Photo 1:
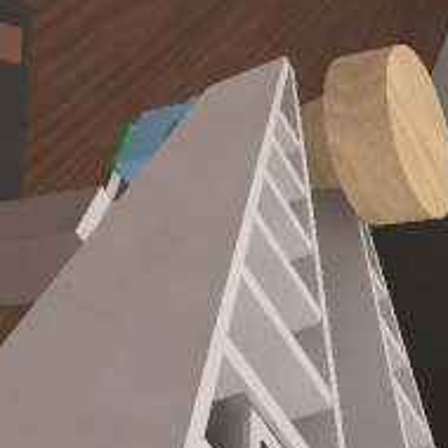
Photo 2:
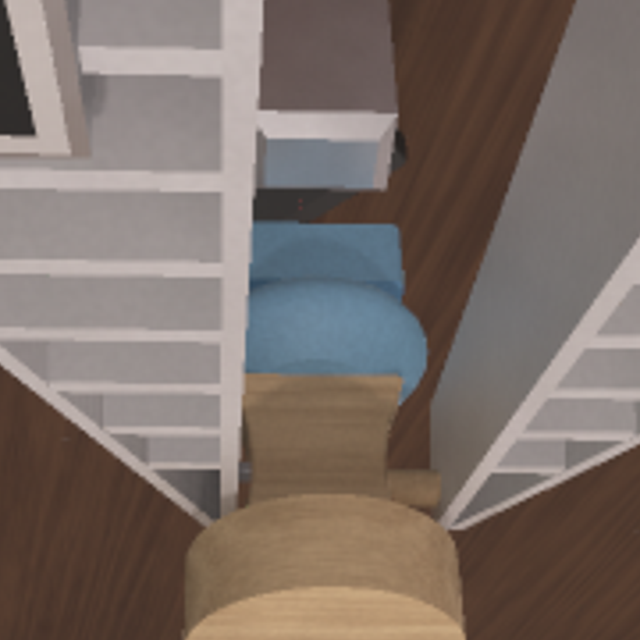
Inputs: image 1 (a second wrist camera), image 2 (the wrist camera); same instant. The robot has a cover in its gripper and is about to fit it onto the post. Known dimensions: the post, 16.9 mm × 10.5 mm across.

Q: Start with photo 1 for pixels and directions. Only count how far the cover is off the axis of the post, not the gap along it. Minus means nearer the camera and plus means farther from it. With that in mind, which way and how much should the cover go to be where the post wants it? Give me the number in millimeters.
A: -11.5 mm
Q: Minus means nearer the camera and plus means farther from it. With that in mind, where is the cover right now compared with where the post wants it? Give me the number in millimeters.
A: +11.5 mm
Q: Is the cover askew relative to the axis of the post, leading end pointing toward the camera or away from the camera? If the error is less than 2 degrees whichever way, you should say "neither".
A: neither
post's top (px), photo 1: (121, 238)
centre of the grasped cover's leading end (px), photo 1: (155, 174)
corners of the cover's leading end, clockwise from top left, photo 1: (143, 109), (193, 183), (167, 241), (112, 164)
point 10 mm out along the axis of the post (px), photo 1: (165, 232)
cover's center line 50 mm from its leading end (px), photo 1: (388, 135)
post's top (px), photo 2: (320, 163)
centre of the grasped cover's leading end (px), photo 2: (310, 268)
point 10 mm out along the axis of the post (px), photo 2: (323, 225)
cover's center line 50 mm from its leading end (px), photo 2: (322, 603)
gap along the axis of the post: 0.2 mm
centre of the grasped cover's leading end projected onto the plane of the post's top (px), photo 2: (309, 267)
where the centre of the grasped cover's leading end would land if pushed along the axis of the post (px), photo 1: (154, 174)
